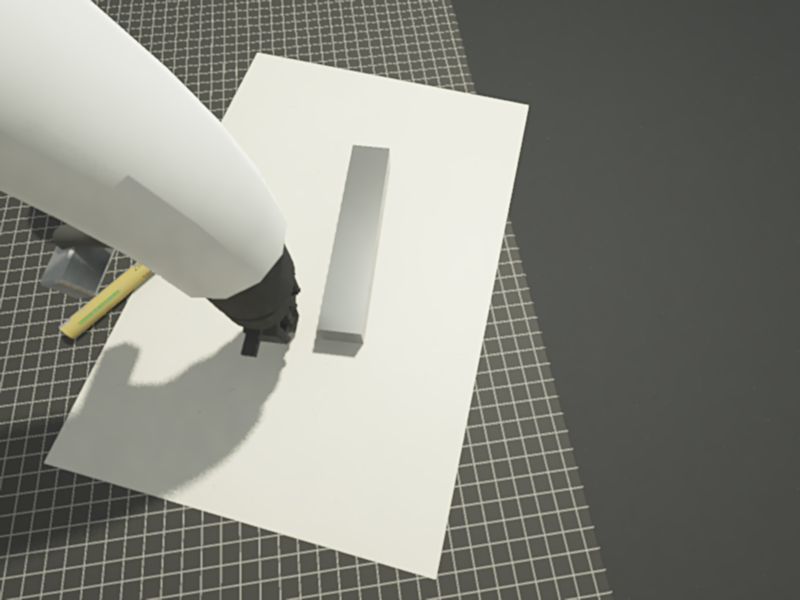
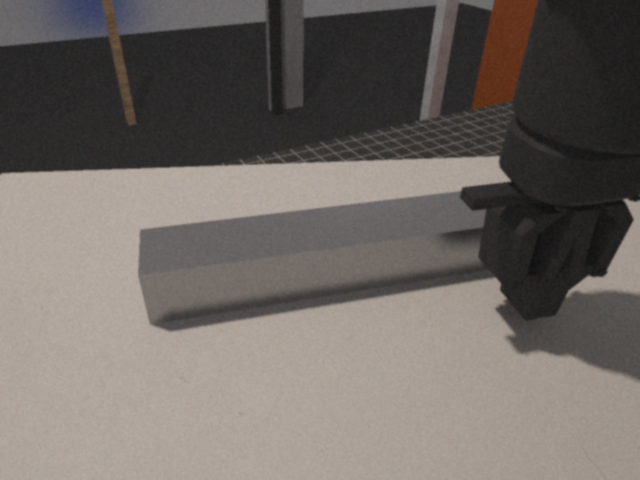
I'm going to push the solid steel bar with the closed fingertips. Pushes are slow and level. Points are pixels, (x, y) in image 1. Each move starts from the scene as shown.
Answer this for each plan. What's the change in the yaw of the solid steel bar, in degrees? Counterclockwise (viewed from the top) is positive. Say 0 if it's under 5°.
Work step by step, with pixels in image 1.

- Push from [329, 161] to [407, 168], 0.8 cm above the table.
Center of mass: [357, 239]
Looking along the push, its line passes 9.3 cm left of the center of mass.
Pushing on the left turns it clockwise.
Answer: -32

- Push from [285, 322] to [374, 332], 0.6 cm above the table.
Center of mass: [357, 239]
Looking along the push, its line passes 8.8 cm right of the center of mass.
Pushing on the right turns it counterclockwise.
Answer: 29

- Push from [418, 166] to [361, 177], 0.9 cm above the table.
Center of mass: [357, 239]
Looking along the push, its line passes 7.4 cm right of the center of mass.
Pushing on the right turns it counterclockwise.
Answer: 21

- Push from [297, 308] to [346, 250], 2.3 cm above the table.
Center of mass: [357, 239]
Looking along the push, its line passes 0.2 cm right of the center of mass.
The fingertip meets that side 62° from head-on, so it slides along it, and the force ends up right of the center of mass.
That turns it counterclockwise.
Answer: 12

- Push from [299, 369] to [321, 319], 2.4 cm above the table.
Center of mass: [357, 239]
Looking along the push, its line passes 0.1 cm right of the center of mass.
That leaves almost no lever to turn it.
Answer: 0
